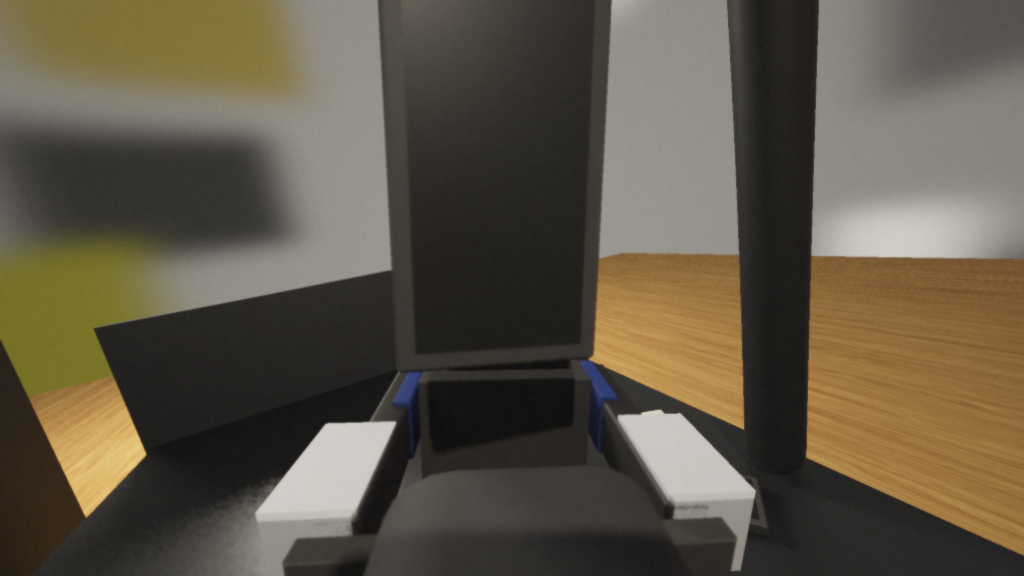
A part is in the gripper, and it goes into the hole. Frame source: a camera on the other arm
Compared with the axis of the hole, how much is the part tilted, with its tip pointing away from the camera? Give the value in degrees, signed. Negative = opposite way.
0
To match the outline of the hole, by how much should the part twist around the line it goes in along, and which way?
Clockwise, 9°.
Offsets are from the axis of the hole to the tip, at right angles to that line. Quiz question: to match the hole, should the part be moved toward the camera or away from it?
Away from it
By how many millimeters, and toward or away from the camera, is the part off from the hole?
48 mm toward the camera.
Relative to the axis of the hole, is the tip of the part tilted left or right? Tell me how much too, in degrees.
0°
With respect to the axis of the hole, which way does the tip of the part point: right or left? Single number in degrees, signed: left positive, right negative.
0
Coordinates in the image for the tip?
(499, 360)
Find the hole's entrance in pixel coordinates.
(510, 365)
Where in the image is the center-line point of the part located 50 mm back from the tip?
(499, 172)
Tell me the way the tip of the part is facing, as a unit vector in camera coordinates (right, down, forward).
[-0.01, 0.99, 0.16]
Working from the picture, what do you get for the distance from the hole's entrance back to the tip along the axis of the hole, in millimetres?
21 mm
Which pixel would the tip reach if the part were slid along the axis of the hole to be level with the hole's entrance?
(498, 430)
